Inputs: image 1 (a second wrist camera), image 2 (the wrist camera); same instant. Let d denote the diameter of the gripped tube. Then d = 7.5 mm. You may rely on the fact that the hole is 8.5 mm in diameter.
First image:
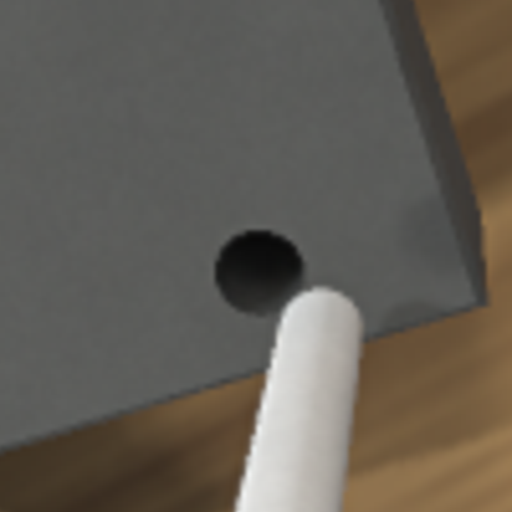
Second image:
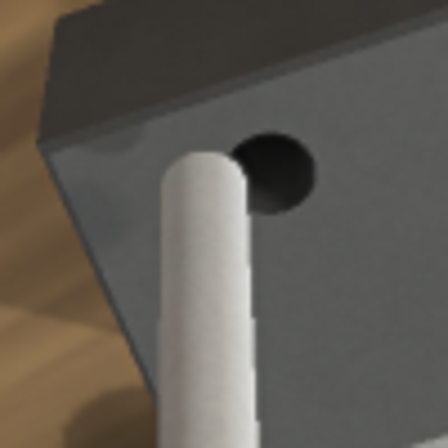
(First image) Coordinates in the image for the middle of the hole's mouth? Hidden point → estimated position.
(260, 273)
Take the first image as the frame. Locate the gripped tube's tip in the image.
(321, 329)
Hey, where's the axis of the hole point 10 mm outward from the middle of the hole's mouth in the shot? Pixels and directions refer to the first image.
(254, 308)
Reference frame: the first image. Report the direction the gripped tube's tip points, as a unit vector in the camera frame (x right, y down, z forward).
[0.01, -0.33, 0.94]
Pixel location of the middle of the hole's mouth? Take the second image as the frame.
(270, 173)
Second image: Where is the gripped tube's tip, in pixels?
(203, 187)
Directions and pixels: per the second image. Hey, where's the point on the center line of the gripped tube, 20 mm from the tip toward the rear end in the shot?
(206, 320)
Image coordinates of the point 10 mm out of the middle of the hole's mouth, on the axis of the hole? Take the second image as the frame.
(272, 226)
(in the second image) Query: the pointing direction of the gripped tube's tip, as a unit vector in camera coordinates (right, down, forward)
[-0.02, -0.56, 0.83]
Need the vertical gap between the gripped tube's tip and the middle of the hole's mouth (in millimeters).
7.6 mm
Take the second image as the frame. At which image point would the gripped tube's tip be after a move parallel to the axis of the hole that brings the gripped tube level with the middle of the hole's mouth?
(204, 148)
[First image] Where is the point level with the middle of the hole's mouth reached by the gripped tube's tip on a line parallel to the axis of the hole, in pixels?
(324, 302)
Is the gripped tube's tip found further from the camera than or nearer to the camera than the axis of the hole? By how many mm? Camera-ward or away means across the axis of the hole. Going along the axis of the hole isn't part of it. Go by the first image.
Further, 2.0 mm
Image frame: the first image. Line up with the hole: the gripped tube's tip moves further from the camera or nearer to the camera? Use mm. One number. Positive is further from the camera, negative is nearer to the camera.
-2.0
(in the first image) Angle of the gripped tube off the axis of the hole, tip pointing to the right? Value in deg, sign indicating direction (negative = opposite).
1
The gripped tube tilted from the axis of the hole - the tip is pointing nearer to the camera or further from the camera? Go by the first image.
Further
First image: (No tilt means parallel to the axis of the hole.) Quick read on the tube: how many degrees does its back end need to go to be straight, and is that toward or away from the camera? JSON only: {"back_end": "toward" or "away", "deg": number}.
{"back_end": "away", "deg": 5}
